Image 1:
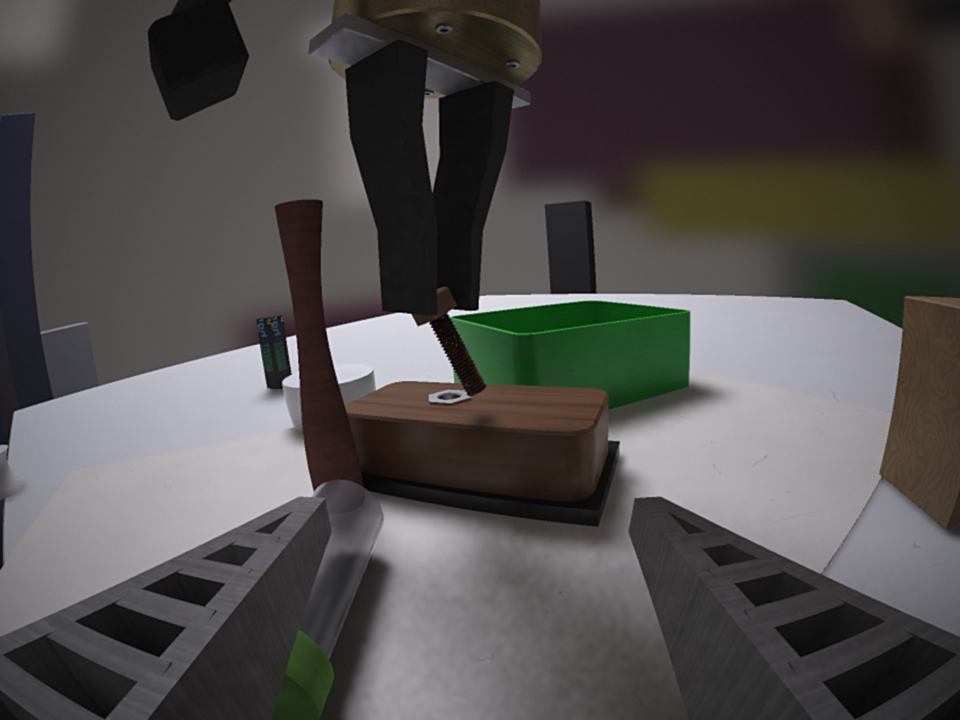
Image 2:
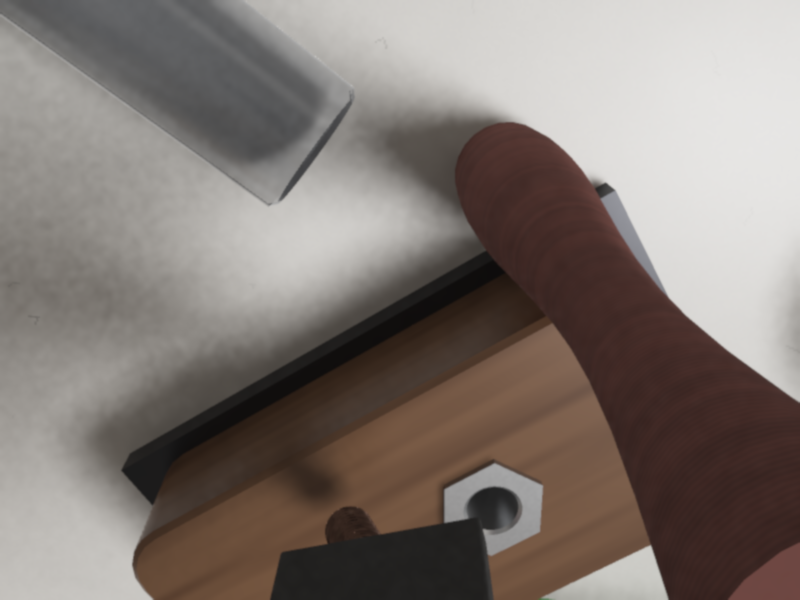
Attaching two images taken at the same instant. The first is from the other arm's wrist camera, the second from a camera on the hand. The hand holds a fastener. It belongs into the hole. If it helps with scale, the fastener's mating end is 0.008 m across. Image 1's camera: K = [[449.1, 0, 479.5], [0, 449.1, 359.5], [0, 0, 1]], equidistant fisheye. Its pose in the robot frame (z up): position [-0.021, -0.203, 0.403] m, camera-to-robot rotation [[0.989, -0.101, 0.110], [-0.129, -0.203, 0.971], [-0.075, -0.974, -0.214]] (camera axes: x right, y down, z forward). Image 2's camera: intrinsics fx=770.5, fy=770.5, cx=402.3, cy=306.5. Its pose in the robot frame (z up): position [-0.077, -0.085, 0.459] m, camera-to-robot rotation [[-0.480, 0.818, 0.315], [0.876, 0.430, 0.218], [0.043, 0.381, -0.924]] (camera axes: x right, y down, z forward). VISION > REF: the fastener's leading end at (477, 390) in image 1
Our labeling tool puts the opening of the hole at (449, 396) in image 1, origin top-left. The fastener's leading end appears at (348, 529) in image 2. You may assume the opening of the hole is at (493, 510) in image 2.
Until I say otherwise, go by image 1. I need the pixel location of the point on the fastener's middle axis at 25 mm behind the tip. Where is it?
(444, 328)

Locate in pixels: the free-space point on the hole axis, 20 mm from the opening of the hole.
(444, 347)

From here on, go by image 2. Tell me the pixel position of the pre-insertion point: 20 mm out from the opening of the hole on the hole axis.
(513, 595)

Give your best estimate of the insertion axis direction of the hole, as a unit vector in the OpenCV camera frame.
[-0.04, -0.38, 0.92]

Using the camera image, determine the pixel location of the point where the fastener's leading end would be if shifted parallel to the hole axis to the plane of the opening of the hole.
(349, 500)

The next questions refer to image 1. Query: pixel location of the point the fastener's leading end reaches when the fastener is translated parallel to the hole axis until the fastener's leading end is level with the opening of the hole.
(478, 411)

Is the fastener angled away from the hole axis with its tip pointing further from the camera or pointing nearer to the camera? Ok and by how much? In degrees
Further, 1 deg

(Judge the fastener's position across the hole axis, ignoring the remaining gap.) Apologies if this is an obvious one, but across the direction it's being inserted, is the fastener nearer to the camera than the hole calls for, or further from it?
nearer

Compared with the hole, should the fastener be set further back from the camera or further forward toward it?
Further back

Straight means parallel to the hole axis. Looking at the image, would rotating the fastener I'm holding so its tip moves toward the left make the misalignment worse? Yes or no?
No
